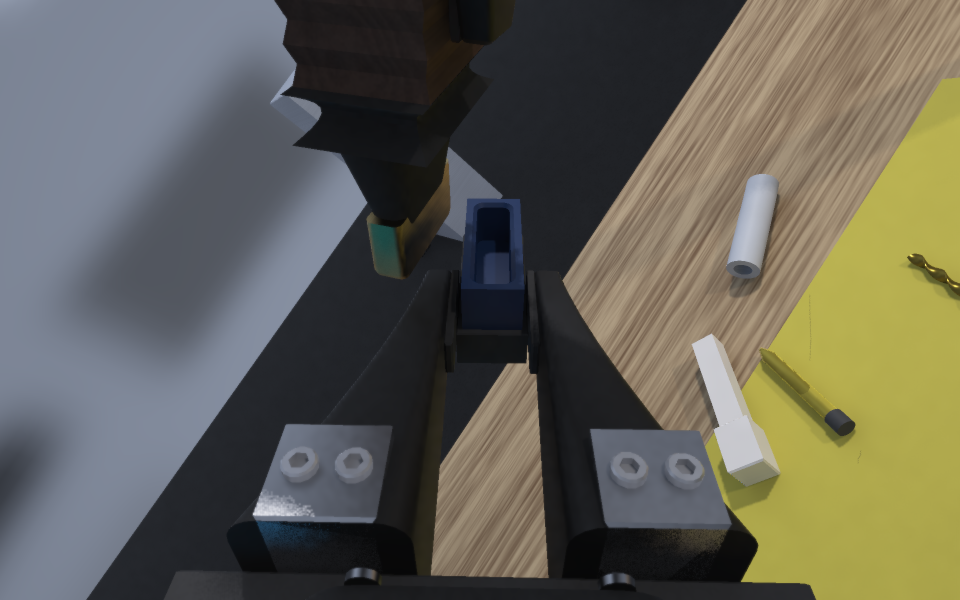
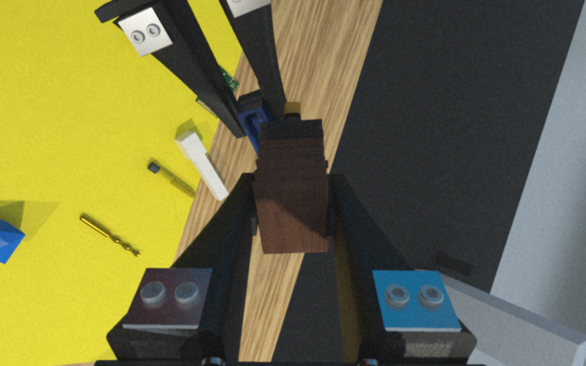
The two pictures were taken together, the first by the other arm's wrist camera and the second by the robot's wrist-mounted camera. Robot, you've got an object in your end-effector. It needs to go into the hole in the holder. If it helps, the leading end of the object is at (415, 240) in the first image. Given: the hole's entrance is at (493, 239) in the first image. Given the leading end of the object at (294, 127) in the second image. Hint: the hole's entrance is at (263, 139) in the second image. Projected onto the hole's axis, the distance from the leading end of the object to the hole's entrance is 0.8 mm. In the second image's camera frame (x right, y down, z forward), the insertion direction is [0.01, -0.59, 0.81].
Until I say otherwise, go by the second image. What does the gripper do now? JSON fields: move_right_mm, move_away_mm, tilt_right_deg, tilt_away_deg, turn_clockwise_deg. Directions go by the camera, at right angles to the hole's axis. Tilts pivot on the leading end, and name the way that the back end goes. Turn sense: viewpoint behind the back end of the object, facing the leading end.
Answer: {"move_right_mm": -16.8, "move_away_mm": 10.0, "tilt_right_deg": 0, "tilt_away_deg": 0, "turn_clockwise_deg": -17}
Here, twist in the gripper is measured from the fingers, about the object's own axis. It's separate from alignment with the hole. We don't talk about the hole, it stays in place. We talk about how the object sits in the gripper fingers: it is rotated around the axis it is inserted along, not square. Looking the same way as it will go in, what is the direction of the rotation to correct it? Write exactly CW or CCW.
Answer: CW
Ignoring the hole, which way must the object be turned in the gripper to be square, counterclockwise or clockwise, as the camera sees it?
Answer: It must be turned clockwise in the gripper.
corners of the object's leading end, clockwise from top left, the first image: (423, 205), (451, 210), (406, 280), (374, 273)
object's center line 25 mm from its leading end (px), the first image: (406, 149)
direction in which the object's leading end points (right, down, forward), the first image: [0.01, 0.74, 0.67]
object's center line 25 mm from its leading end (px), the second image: (293, 150)
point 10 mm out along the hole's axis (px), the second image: (261, 148)
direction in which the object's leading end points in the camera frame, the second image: [0.01, -0.59, 0.81]
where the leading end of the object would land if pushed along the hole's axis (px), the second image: (294, 126)
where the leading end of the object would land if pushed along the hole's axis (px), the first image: (415, 242)
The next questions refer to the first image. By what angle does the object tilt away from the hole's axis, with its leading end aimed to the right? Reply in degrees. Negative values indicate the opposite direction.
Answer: 0.0
